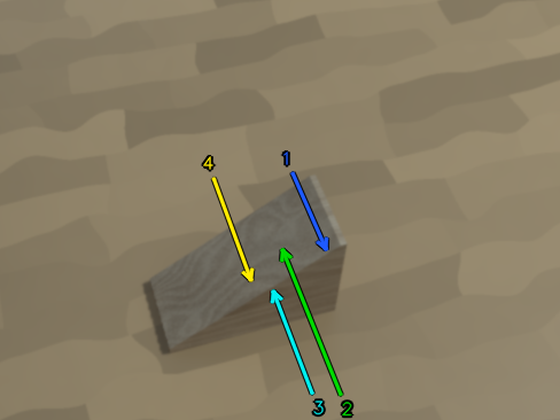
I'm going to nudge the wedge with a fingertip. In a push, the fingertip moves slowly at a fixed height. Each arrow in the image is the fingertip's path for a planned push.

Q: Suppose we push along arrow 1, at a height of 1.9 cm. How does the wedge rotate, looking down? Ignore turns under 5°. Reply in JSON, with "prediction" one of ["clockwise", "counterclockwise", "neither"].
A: {"prediction": "clockwise"}

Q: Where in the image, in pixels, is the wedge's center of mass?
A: [265, 269]
